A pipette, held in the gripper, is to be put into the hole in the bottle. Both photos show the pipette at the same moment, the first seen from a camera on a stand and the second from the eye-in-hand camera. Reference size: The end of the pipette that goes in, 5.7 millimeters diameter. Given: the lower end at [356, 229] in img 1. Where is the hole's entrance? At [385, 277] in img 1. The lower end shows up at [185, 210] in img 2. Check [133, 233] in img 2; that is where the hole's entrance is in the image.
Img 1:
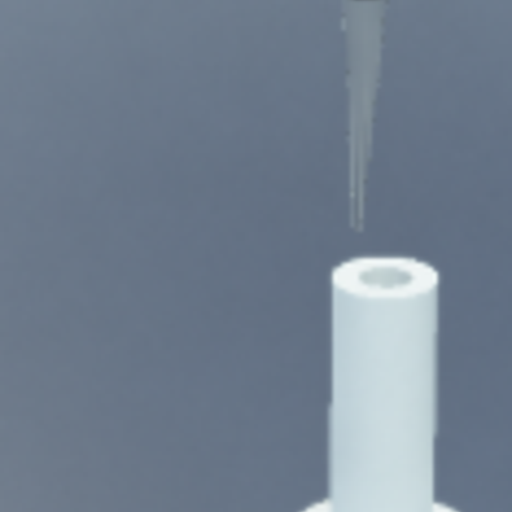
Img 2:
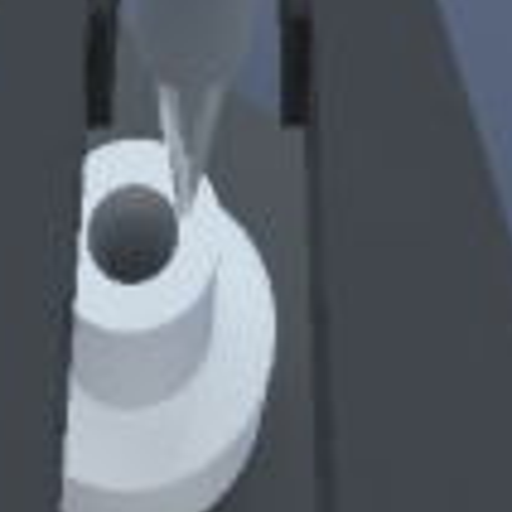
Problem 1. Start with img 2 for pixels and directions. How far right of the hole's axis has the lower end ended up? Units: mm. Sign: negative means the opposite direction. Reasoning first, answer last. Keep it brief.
Lower end at [185, 210], hole at [133, 233]
Gap along the axis ≈ 7.2 mm
Pushed straight in, it lands at [184, 232]
Its miss has a component of 50.8 px right
Scale that way ≈ 12.92 px/mm
Offset = 50.8 / 12.92 = 3.9 mm
Answer: 3.9

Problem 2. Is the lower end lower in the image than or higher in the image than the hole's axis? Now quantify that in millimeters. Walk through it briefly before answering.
Lower end at [185, 210], hole at [133, 233]
Gap along the axis ≈ 7.2 mm
Pushed straight in, it lands at [184, 232]
Its miss has a component of 2.4 px up in the image
Scale that way ≈ 14.06 px/mm
Offset = 2.4 / 14.06 = 0.2 mm
Answer: higher, 0.2 mm

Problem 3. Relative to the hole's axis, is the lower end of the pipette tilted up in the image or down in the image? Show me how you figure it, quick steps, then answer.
Lower end at [185, 210]
30 mm back along its center line: [191, 59]
If it were straight, that would be at [189, 101]
The difference has a component of 42.0 px up in the image
At about 15.98 px/mm, that's 42.0 / 15.98 = 2.6 mm
Its rear end leans asin(2.6 / 30) = 5° that way, so its lower end points down in the image
Answer: down
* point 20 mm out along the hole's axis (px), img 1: [387, 134]
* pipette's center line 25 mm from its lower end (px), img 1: [363, 53]
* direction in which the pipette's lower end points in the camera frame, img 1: [-0.01, 0.89, 0.45]
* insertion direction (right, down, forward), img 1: [0.01, 0.93, 0.37]
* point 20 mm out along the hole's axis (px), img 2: [131, 168]
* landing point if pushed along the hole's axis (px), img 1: [356, 280]
